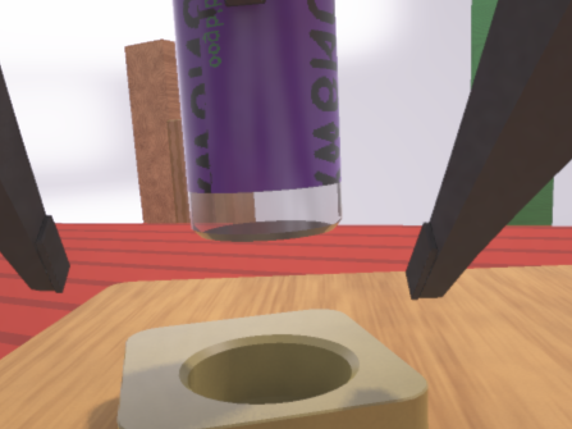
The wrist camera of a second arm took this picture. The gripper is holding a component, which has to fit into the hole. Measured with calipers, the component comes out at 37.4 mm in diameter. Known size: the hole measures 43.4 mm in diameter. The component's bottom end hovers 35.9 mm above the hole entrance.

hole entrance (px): [268, 364]
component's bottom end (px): [266, 229]
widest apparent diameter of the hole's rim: 165 px
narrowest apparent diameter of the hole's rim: 63 px
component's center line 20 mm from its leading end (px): [261, 148]
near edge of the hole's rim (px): [270, 400]
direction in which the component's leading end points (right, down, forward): [0.06, 0.98, 0.20]
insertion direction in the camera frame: [0.07, 0.98, 0.20]
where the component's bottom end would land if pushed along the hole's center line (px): [275, 365]

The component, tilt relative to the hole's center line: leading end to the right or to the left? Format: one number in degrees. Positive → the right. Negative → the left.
0

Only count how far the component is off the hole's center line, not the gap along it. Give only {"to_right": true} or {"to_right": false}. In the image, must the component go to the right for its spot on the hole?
{"to_right": false}
